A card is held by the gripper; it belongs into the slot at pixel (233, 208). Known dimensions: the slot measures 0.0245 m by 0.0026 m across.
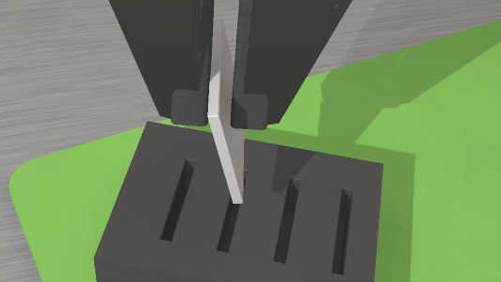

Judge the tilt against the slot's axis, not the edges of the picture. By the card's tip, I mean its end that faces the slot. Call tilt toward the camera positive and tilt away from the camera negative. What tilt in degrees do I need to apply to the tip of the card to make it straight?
+10°

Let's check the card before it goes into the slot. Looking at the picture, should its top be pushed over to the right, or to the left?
Right

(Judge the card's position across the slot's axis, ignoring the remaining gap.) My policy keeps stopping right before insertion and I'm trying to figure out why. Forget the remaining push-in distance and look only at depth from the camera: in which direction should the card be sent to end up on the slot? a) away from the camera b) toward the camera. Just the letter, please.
b

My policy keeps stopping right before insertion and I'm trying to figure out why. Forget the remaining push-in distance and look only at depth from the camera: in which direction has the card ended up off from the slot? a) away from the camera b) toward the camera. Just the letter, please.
a

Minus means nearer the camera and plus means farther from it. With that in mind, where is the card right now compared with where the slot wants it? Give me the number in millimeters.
+4.8 mm

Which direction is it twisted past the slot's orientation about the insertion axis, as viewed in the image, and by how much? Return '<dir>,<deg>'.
counterclockwise,9

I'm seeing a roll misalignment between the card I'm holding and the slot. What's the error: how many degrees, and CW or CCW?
9° CCW
